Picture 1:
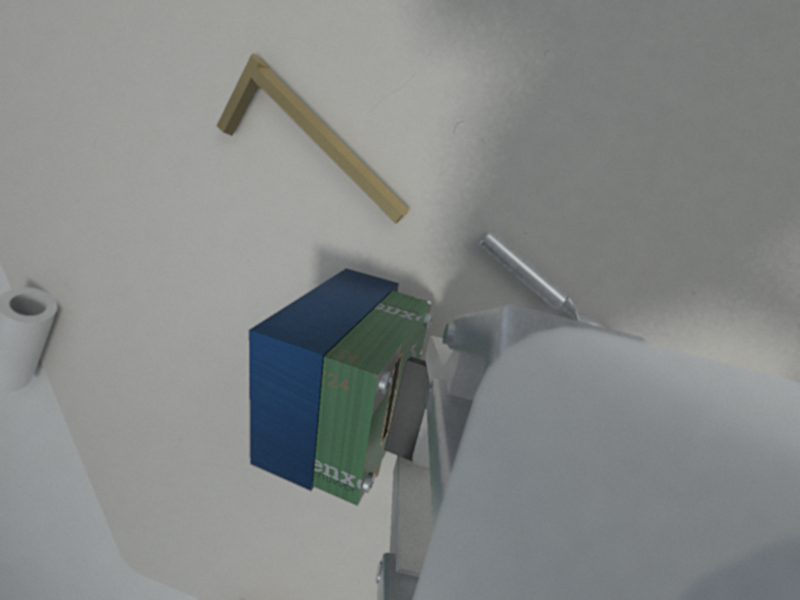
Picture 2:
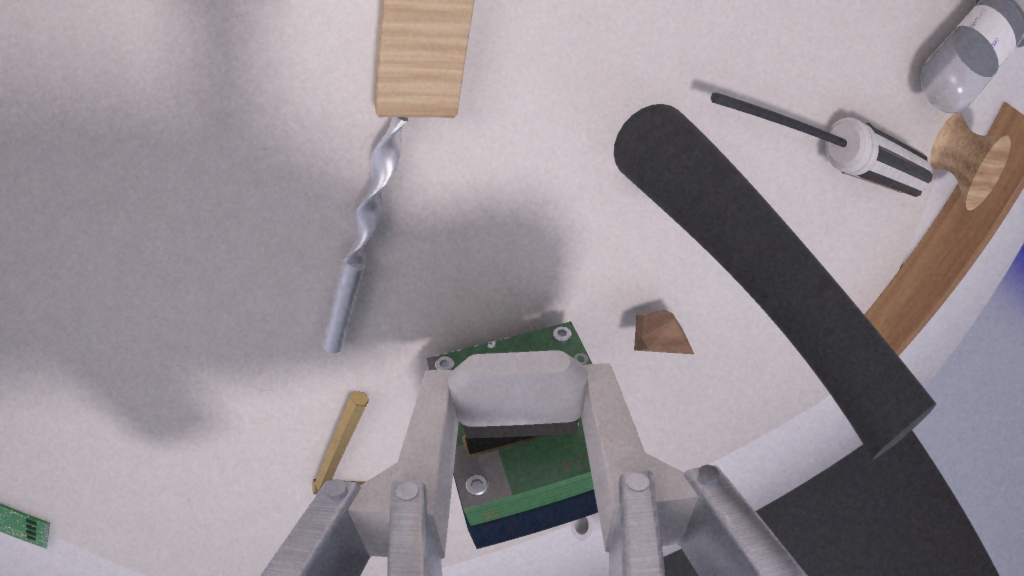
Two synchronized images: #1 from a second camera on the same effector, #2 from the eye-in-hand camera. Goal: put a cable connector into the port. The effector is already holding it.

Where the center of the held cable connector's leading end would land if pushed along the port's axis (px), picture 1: (390, 401)
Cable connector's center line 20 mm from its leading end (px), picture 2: (518, 392)
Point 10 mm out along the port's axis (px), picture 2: (519, 414)
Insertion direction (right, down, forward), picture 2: [0.05, 0.71, 0.70]
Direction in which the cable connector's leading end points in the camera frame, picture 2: [0.05, 0.71, 0.70]
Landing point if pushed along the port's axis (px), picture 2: (521, 432)
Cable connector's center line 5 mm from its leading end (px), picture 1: (411, 408)
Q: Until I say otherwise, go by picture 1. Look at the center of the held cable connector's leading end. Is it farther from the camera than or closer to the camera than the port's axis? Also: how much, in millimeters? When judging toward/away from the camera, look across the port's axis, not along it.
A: 0.2 mm closer
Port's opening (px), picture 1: (391, 400)
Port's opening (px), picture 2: (520, 431)
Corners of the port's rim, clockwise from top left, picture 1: (401, 354), (387, 432), (381, 443), (395, 363)
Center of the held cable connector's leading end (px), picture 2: (521, 428)
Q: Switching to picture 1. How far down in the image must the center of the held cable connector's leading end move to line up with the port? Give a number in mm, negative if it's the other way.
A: -0.2
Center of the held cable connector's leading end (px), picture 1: (396, 403)
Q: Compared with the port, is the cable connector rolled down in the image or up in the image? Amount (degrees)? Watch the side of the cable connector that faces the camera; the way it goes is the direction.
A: 15.0 degrees up
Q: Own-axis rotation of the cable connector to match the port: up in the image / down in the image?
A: Down
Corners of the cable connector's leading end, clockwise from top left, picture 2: (466, 423), (575, 418), (576, 433), (466, 438)
